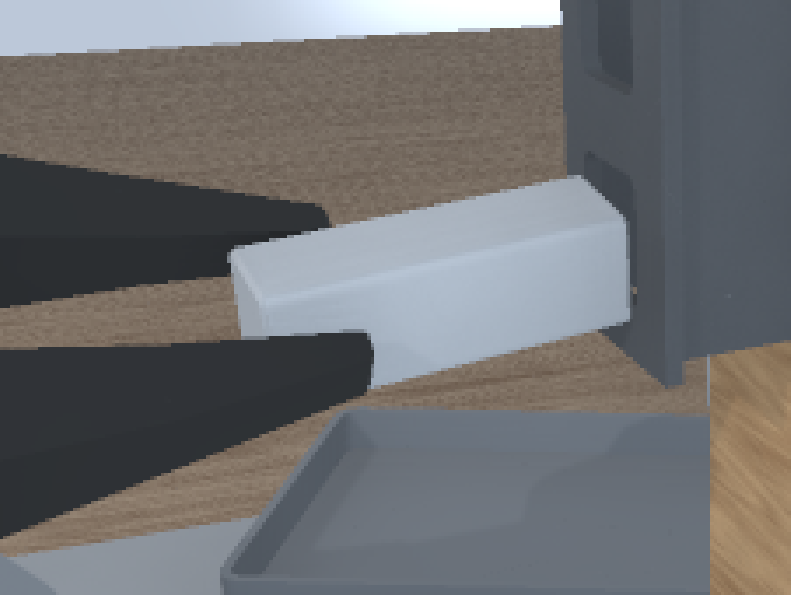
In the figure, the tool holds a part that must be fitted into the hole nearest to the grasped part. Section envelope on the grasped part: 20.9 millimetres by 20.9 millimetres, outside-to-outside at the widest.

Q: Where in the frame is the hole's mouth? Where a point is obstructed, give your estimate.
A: x=610, y=228

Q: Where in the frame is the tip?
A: x=607, y=246

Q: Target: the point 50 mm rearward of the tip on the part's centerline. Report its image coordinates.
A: x=320, y=314

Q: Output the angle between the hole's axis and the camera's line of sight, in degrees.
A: 69 degrees

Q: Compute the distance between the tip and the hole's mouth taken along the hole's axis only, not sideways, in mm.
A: 1 mm

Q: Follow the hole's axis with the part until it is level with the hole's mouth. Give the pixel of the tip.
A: x=613, y=245

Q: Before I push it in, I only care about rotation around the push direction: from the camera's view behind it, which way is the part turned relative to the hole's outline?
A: Clockwise

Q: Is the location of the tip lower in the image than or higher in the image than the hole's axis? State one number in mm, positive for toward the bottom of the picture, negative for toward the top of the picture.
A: 3

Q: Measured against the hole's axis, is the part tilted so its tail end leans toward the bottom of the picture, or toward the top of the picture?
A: Down

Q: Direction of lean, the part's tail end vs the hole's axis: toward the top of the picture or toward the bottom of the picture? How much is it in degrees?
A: Down, 5 degrees

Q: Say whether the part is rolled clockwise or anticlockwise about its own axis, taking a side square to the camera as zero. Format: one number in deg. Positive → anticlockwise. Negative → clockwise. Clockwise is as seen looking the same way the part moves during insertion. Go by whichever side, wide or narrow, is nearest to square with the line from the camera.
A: -30

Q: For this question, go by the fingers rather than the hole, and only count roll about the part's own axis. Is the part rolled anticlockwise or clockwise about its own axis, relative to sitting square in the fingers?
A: Anticlockwise

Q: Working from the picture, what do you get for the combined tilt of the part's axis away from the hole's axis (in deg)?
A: 5 degrees
